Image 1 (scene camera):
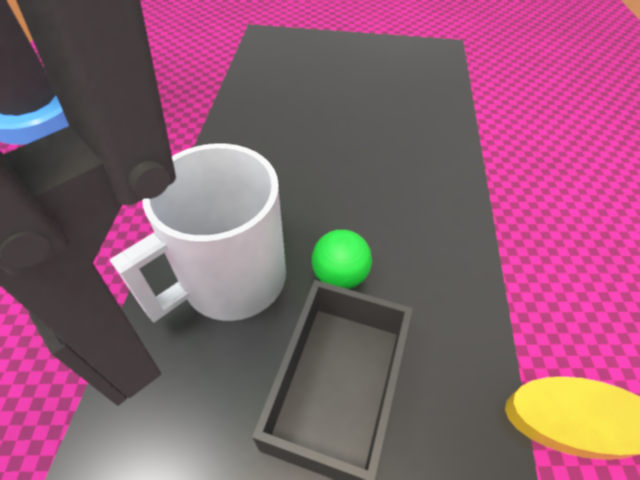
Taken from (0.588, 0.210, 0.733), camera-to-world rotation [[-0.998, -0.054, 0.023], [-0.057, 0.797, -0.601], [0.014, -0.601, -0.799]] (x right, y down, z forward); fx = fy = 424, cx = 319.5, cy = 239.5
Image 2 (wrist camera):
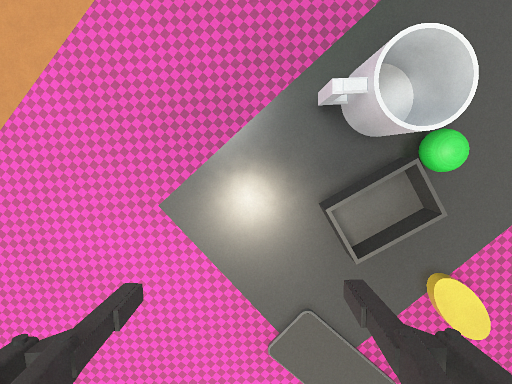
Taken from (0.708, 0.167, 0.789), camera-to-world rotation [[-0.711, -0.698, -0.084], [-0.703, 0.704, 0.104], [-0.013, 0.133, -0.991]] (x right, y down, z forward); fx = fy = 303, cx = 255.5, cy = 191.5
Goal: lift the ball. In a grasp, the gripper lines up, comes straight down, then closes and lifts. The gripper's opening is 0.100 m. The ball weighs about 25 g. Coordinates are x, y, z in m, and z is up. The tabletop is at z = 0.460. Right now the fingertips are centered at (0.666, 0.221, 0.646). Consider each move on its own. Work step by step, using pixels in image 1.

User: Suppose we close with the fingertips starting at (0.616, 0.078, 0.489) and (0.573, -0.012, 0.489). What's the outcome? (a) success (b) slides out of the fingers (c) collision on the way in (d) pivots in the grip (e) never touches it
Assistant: Open fingertips: (282, 301) and (351, 201)
Their height above the table: 0.029 m
Way in: clear.
The fingers overlap it by 0.010 m from their tips.
They meet a corner or a slope.
That's too steep for friction to hold.
Answer: b

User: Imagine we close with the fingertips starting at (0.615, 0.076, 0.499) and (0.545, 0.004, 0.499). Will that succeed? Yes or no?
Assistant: Open fingertips: (284, 291) and (390, 211)
Their height above the table: 0.039 m
Way in: clear.
The fingers overlap it by 0.004 m from their tips.
They meet a corner or a slope.
That's too steep for friction to hold.
Answer: No
